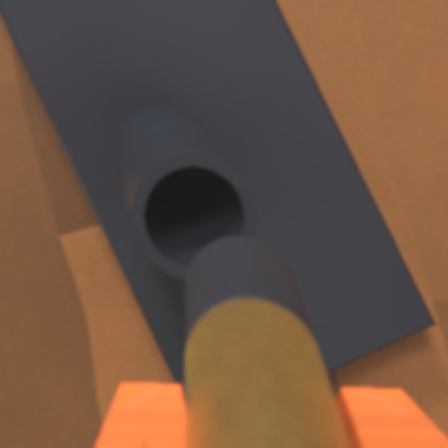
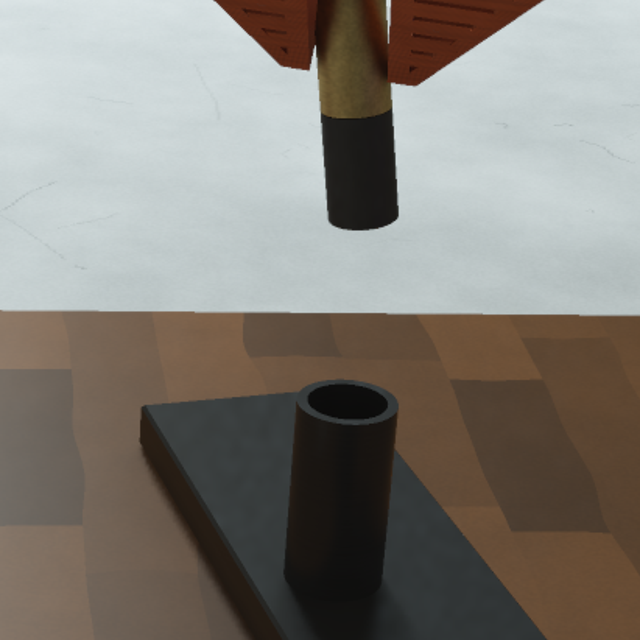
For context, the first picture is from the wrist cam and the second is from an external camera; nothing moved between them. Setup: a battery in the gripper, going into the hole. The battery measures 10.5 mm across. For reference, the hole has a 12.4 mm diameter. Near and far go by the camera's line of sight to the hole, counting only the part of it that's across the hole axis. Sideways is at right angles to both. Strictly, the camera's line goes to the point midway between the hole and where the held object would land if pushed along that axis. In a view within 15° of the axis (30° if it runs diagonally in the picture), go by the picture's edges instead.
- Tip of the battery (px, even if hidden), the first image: [241, 290]
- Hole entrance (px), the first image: [194, 216]
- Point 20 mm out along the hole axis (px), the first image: [223, 274]
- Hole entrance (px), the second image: [347, 401]
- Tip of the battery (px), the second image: [363, 219]
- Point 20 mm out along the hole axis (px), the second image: [357, 281]
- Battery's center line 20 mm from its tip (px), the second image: [355, 89]
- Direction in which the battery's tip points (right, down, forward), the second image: [0.08, 0.92, 0.38]
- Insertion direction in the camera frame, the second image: [-0.05, 0.91, 0.42]
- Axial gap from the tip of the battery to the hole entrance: 29 mm
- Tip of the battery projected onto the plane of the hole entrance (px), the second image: [348, 396]
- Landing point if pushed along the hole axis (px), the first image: [193, 202]
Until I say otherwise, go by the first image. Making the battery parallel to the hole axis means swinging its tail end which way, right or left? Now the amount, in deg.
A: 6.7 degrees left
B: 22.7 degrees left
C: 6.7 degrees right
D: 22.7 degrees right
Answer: C
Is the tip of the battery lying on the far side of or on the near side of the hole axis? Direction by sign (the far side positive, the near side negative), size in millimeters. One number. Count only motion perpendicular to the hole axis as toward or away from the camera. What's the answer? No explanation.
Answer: -2
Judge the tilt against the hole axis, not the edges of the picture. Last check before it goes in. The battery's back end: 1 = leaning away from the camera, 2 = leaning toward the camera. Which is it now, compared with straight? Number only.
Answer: 2
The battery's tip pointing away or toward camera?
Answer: away
